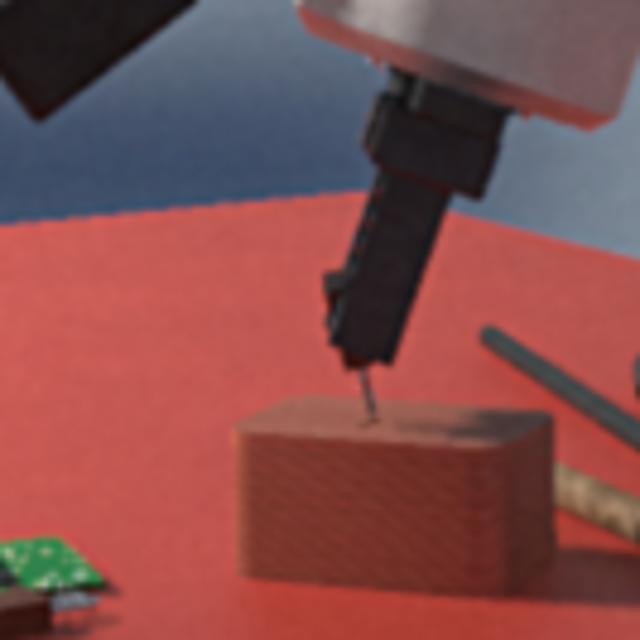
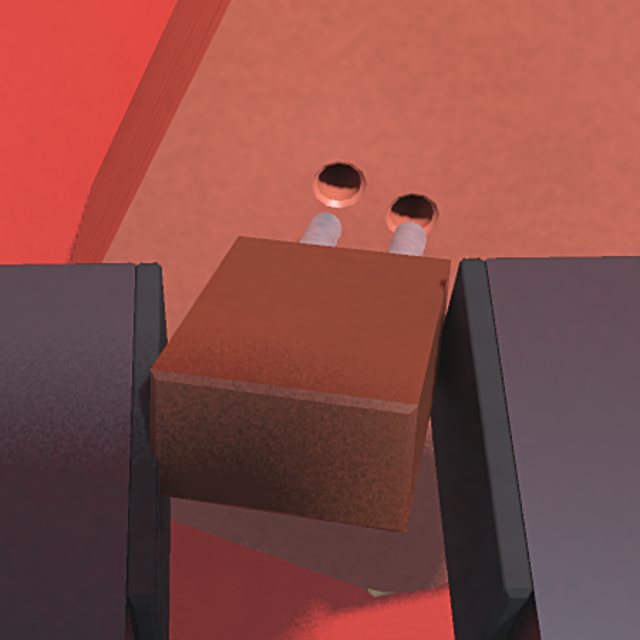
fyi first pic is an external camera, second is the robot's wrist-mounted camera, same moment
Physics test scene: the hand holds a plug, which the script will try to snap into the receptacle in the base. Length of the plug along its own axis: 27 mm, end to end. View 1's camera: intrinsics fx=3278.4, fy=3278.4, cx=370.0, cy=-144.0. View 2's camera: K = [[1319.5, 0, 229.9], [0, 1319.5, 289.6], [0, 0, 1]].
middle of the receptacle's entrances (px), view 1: (370, 423)
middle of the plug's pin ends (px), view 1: (371, 407)
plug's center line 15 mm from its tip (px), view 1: (352, 336)
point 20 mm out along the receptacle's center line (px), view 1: (368, 320)
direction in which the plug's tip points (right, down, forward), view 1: [0.24, 0.94, 0.22]
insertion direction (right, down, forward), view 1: [0.02, 1.00, 0.04]
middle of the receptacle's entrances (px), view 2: (375, 200)
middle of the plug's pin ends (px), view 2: (367, 232)
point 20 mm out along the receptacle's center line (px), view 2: (389, 416)
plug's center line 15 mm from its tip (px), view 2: (325, 335)
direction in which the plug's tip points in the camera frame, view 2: [0.23, -0.38, 0.90]
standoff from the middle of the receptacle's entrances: 3.2 mm
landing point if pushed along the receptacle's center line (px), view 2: (365, 203)
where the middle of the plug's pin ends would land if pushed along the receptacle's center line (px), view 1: (371, 424)

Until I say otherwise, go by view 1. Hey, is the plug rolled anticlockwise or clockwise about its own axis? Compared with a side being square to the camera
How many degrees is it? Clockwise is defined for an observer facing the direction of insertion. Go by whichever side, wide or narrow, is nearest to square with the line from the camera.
Can't tell exactly from this view: probably between 26.0° clockwise and 34.0° anticlockwise. I'd look again from closer, or from another side.

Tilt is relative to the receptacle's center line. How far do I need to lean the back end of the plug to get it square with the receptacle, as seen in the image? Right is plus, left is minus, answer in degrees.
12.6°

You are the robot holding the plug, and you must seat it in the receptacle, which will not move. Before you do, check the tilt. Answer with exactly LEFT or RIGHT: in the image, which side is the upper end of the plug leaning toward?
LEFT

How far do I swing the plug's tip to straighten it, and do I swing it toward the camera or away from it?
11.0°, toward the camera

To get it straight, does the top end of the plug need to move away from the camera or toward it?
Away

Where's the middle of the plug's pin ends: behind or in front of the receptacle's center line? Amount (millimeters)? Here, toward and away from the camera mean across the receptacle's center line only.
0.6 mm in front

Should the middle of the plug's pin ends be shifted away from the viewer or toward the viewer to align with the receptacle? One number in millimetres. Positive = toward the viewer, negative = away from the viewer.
-0.6

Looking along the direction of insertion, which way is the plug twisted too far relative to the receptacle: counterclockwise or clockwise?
counterclockwise

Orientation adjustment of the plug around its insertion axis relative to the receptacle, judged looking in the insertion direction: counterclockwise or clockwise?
clockwise
